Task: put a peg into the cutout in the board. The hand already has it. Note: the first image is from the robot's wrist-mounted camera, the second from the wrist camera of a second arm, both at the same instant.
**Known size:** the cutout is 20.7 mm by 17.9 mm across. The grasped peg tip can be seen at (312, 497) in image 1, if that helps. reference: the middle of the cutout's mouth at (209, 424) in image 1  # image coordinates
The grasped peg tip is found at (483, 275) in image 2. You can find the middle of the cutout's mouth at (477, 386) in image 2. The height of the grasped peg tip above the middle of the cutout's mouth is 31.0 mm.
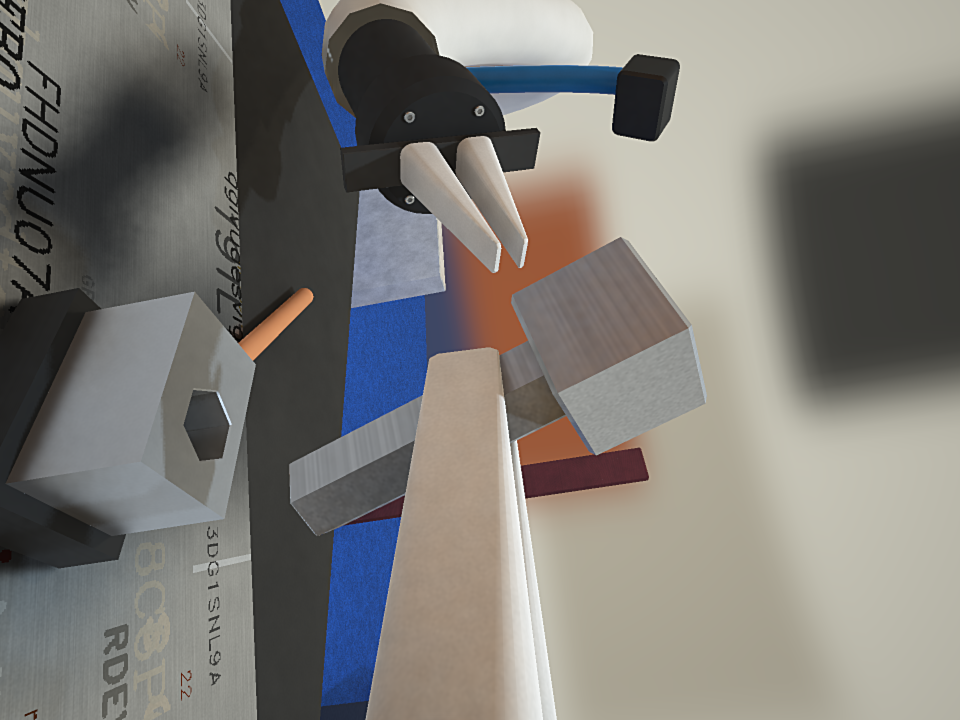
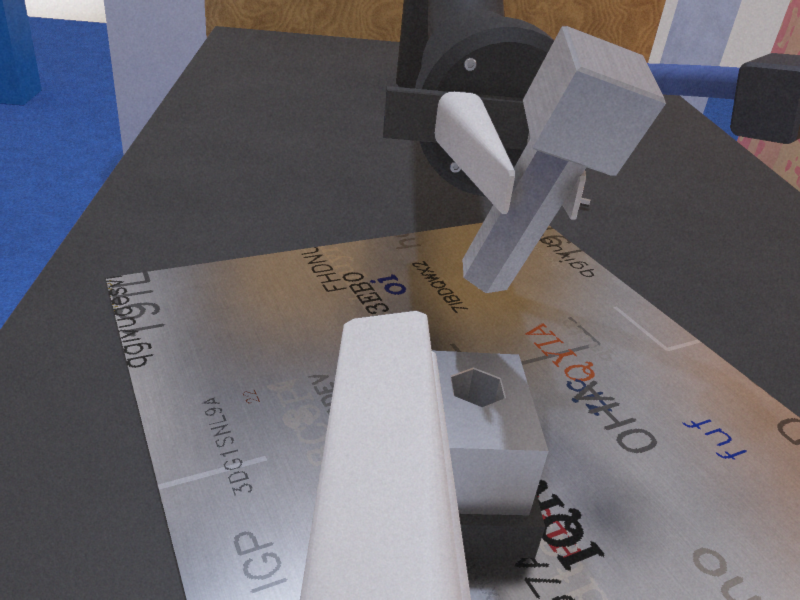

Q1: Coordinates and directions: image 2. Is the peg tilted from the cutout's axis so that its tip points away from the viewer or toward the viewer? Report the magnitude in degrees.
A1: away, 8°
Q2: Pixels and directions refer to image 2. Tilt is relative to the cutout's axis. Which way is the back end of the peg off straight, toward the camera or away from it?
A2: Toward the camera, by 8°.
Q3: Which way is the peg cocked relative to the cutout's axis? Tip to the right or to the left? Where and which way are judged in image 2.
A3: left
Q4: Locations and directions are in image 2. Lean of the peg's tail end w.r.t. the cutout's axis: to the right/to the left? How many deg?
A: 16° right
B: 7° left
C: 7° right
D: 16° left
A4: A
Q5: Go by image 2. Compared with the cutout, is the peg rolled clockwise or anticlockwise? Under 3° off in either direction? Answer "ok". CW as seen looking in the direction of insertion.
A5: ok
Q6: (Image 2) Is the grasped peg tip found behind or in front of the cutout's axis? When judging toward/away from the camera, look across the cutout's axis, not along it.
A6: behind
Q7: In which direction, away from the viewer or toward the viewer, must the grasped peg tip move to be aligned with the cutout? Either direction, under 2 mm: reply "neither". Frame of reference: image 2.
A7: toward
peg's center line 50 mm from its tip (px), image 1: (507, 399)
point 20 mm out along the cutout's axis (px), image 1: (282, 412)
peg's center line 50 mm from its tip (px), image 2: (550, 166)
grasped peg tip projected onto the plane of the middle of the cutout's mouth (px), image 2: (470, 343)
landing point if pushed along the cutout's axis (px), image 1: (183, 517)
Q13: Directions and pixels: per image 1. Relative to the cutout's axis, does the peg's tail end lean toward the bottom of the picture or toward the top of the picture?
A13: up
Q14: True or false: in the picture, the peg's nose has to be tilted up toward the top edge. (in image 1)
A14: True
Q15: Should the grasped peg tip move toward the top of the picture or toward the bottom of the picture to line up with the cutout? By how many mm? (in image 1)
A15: up, 21.2 mm
